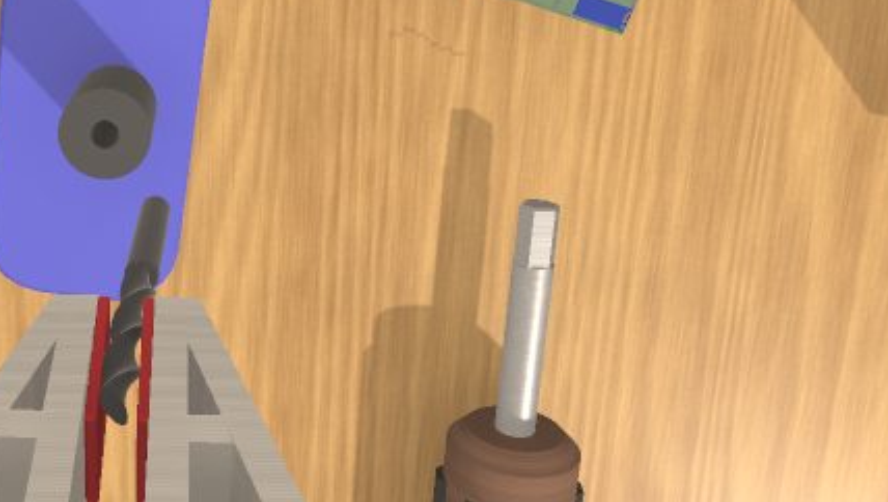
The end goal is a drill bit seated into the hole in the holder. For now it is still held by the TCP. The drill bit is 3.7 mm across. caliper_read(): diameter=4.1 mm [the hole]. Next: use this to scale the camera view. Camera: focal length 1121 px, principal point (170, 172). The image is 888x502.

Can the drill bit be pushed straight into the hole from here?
Not yet. Move the drill bit 8.6 mm left and 3.5 mm up in the image. Then guide it straight in.
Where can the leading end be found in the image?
(155, 209)
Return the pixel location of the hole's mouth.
(104, 134)
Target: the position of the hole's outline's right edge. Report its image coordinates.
(118, 134)
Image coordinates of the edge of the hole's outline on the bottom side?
(104, 148)
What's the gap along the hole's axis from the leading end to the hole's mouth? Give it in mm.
Hard to tell when looking along the axis: roughly 20 to 38 mm. A look from the side would settle it.
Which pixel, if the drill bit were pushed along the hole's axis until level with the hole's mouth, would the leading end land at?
(163, 158)
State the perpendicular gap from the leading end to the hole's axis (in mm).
9.3
